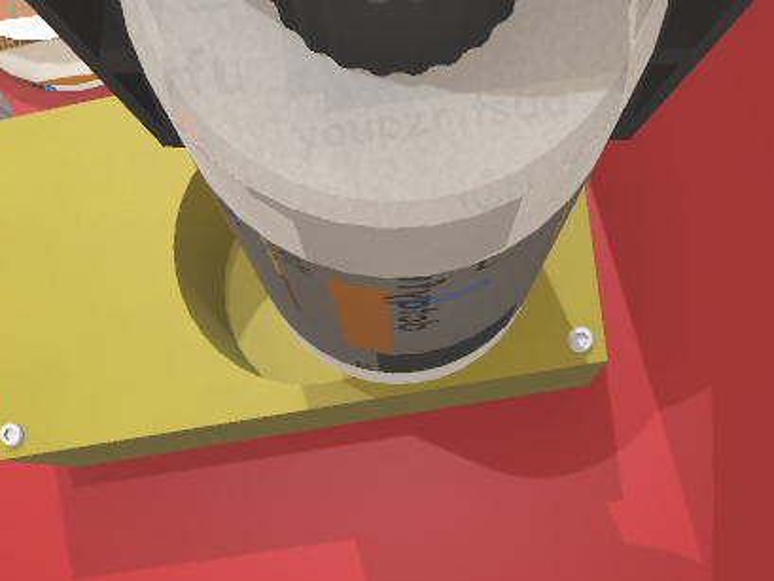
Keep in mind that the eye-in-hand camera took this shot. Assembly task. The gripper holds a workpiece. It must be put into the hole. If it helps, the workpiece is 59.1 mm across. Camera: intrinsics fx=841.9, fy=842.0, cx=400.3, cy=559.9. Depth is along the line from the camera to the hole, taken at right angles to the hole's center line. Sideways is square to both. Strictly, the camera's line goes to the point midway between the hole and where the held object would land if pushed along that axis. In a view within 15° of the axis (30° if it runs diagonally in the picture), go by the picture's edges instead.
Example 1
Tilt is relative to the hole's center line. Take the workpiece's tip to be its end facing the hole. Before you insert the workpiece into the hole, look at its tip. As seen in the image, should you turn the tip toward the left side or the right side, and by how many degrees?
The right side, 6 degrees
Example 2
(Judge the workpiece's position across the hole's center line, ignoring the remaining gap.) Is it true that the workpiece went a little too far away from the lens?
No
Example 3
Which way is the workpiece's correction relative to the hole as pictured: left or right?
Left
